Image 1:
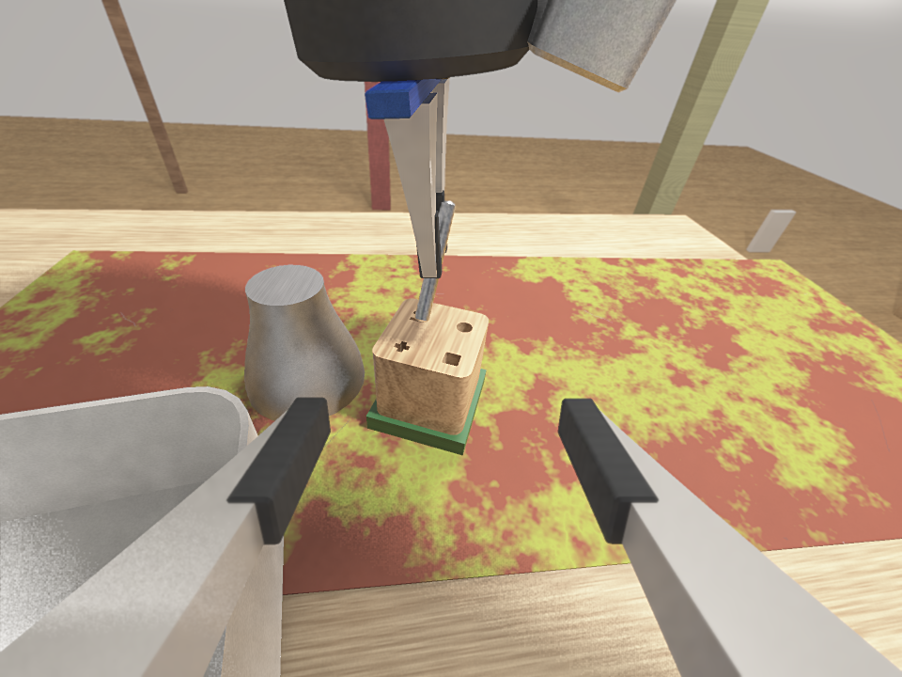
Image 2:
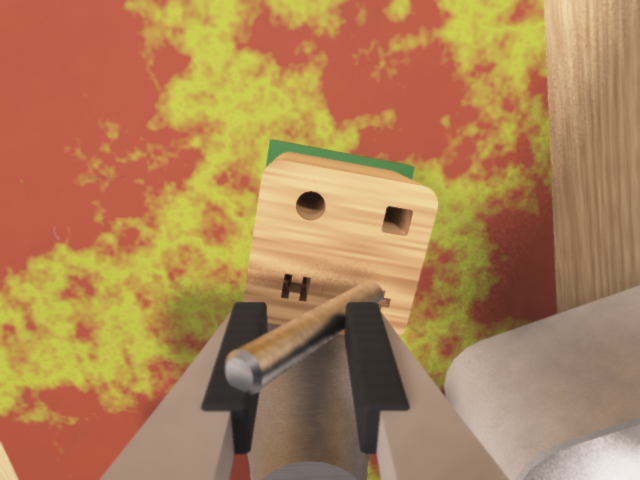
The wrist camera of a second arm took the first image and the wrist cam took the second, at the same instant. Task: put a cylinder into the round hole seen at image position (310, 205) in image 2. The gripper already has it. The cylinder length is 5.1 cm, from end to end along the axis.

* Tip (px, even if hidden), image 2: (371, 293)
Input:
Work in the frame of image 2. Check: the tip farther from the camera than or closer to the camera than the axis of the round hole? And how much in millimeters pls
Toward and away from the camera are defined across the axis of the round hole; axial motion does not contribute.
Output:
Farther, 22.8 mm
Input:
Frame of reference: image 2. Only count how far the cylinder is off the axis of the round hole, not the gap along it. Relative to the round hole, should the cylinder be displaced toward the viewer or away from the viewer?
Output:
Toward the viewer
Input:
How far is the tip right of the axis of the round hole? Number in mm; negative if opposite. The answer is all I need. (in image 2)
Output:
9.1
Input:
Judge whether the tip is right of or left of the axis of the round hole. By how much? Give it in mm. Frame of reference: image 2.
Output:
Right, 9.1 mm
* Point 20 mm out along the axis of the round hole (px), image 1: (468, 293)
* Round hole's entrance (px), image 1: (464, 327)
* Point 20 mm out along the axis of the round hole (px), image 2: (311, 222)
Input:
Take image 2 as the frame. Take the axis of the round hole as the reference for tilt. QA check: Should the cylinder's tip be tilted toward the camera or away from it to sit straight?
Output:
The tip should be tilted 16.8° toward the camera.
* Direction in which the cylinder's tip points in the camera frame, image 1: [-0.24, 0.95, 0.19]
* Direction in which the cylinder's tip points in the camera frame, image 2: [0.48, -0.10, 0.87]
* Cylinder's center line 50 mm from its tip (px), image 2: (245, 371)
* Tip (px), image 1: (421, 320)
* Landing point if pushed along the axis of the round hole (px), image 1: (420, 342)
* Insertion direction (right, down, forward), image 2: [-0.01, -0.26, 0.97]
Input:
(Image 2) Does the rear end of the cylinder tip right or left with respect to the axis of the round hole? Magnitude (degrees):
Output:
Left, 26.0°
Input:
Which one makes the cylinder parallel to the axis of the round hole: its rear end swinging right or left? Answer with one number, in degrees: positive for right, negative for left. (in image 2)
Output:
26.0
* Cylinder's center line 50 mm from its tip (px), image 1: (447, 205)
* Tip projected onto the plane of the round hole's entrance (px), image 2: (364, 274)
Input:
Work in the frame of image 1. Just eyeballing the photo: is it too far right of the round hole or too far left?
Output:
It's too far left.
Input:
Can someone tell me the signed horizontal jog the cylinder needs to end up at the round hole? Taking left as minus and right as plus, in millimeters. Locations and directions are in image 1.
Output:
+20.3 mm
